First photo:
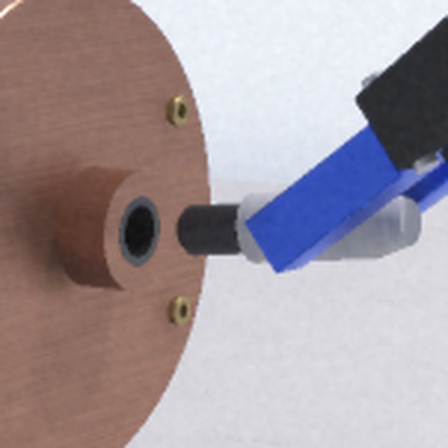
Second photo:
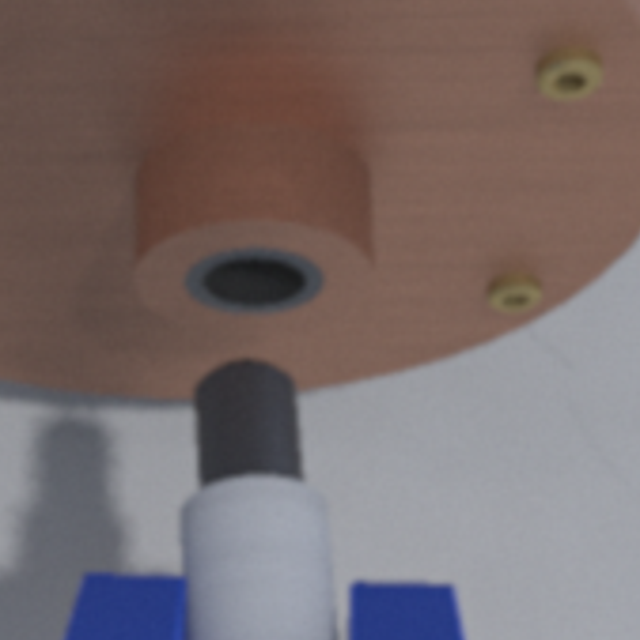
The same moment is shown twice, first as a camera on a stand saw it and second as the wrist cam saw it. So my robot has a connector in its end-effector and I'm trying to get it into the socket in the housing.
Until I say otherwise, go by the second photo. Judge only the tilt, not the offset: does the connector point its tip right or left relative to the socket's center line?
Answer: Left
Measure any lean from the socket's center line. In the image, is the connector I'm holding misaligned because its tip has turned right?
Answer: No
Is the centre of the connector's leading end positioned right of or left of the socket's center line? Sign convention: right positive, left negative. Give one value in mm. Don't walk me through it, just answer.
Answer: -1
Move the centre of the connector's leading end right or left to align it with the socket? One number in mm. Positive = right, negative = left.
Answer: +1
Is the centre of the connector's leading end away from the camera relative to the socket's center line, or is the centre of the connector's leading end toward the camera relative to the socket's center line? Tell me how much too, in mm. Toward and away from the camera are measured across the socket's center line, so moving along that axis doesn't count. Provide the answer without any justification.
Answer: Toward, 1 mm
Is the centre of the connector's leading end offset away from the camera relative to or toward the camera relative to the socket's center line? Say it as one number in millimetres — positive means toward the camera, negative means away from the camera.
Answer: +1
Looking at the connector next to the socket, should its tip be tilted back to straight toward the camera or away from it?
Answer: Its tip should be tilted back toward the camera.
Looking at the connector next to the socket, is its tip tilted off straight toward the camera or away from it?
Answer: Its tip is tilted off away from the camera.
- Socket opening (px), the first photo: (139, 231)
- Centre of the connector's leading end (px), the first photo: (186, 230)
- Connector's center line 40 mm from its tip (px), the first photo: (384, 222)
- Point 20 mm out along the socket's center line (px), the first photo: (234, 241)
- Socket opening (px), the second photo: (254, 282)
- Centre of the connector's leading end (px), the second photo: (244, 378)
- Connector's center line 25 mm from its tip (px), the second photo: (261, 625)
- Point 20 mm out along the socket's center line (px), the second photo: (257, 479)
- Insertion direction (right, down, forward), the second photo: [-0.01, -0.95, 0.31]
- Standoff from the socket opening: 11 mm
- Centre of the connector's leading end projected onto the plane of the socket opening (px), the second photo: (242, 275)
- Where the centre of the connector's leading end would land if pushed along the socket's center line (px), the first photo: (136, 225)
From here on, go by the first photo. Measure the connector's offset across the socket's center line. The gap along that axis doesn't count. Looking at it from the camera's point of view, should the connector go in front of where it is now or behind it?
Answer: behind
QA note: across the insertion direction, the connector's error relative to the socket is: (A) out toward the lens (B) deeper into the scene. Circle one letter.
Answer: A
